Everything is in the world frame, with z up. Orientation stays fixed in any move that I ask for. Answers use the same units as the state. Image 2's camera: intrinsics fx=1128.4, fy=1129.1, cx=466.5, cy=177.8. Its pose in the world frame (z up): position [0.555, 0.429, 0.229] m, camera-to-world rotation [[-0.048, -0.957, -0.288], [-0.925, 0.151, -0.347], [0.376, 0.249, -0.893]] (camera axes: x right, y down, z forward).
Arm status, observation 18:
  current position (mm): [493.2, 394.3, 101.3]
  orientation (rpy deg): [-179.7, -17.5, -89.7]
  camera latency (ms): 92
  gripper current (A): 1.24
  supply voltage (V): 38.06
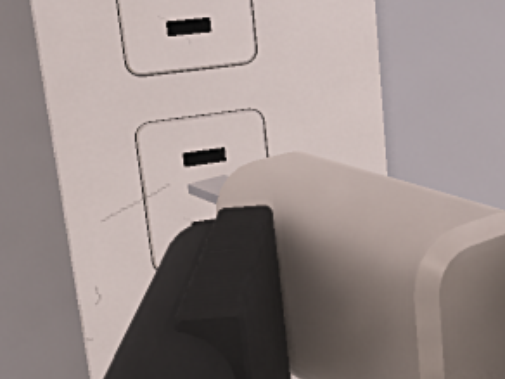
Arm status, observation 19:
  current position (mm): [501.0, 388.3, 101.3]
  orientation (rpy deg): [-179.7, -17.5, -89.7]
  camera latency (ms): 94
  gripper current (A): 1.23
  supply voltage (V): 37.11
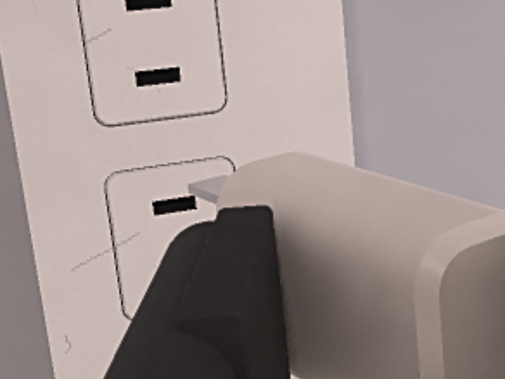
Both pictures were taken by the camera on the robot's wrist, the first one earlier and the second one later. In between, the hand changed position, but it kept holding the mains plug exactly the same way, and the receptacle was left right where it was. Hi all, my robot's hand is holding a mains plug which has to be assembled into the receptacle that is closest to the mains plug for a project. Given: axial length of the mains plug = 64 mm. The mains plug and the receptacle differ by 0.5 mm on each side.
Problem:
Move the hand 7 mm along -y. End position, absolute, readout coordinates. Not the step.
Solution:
[501.0, 381.3, 101.3]
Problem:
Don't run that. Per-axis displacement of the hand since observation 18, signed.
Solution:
[7.8, -6.0, 0.0]
